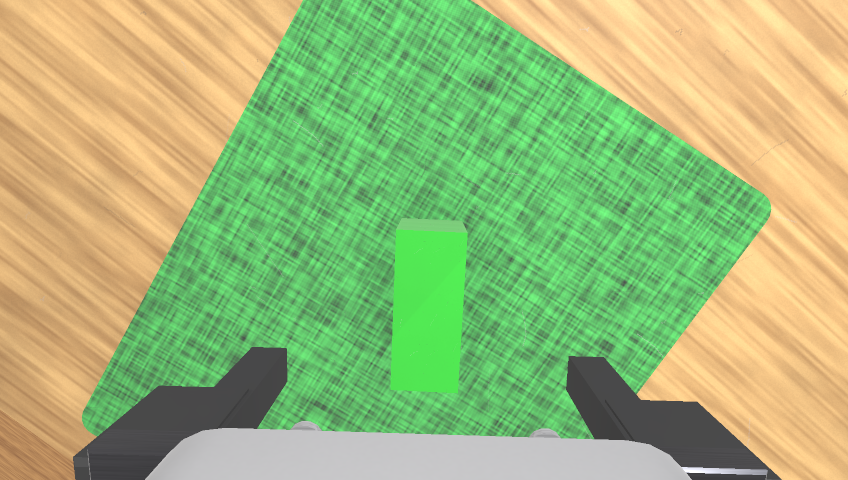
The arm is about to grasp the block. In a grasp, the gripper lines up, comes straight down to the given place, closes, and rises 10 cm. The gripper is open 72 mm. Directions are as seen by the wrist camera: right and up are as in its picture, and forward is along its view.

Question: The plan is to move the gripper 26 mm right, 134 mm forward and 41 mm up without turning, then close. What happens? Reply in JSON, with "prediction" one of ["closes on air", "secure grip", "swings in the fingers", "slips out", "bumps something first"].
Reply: {"prediction": "bumps something first"}

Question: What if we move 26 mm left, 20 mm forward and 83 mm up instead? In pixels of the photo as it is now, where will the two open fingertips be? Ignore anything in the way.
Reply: (221, 71) and (459, 76)

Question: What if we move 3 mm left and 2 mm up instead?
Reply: (278, 355) and (556, 363)
